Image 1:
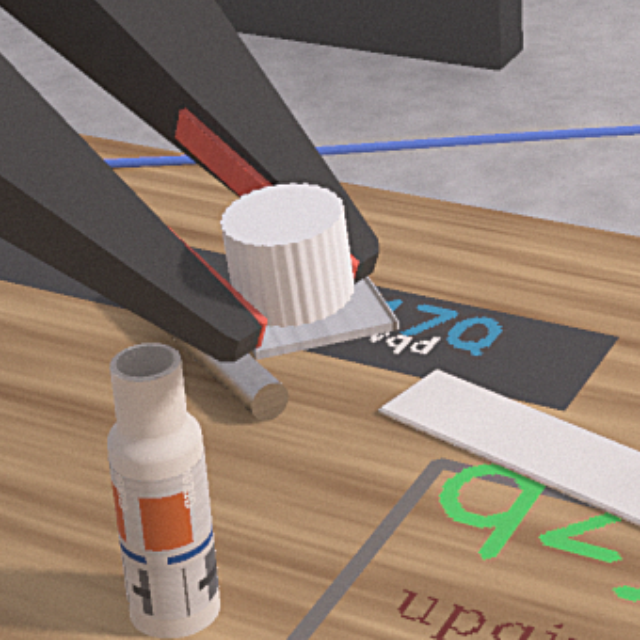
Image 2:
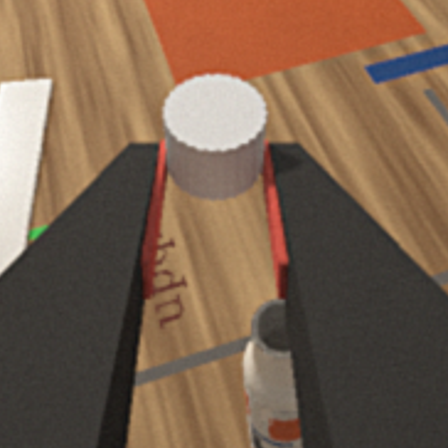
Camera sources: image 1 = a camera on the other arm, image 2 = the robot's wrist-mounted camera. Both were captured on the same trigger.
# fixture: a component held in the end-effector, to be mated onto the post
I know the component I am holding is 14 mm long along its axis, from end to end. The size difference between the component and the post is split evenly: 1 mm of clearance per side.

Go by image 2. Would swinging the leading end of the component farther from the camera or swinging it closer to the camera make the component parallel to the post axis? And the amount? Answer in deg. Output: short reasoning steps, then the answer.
If it were straight, the component would be seen about 40° from end-on
It's seen about 39° from end-on
Its upper end leans 40 - 39 = 1° closer to the camera, so its leading end points farther from the camera
Final answer: Closer, 1 degree
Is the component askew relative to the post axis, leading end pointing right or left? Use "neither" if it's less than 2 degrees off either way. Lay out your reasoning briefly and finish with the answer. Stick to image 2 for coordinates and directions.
Leading end at [214, 161]
10 mm back along its center line: [214, 126]
If it were straight, that would be at [211, 125]
The difference has a component of 3.9 px right
At about 5.46 px/mm, that's 3.9 / 5.46 = 0.7 mm
Its upper end leans asin(0.7 / 10) = 4° that way, so its leading end points left
Final answer: Left
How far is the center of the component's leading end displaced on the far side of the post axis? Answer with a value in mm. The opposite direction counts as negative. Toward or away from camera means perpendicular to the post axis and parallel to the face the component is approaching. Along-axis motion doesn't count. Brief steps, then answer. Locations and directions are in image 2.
Image 2: leading end at [214, 161], post at [282, 326]
Image 1: leading end at [294, 293], post at [145, 361]
Let g be the gap along the axis, d the offset away from image 2's camera, and s the offset to the right in image 2
s ≈ -10.4 mm
In image 2 it looks 29.6 mm out along the axis: 0.46 g + 0.88 d + 0.07 s = 29.6
In image 1 it looks 7.2 mm out along the axis: 0.86 g - 0.41 d - 0.32 s = 7.2
Solving: g = 16.8 mm, d = 25.7 mm
Final answer: +25.7
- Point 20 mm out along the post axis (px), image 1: [132, 252]
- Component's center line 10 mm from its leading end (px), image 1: [285, 237]
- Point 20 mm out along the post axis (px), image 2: [281, 266]
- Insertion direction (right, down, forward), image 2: [0.07, 0.74, 0.67]
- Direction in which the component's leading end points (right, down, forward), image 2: [0.00, 0.73, 0.68]
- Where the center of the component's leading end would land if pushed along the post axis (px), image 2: [220, 213]
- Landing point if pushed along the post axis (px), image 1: [301, 386]
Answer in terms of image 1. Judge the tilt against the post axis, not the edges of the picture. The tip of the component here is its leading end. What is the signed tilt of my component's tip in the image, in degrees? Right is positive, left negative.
4°
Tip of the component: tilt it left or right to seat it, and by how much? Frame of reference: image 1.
Left by 4°
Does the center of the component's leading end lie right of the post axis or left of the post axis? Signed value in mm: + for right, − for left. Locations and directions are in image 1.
+24.5
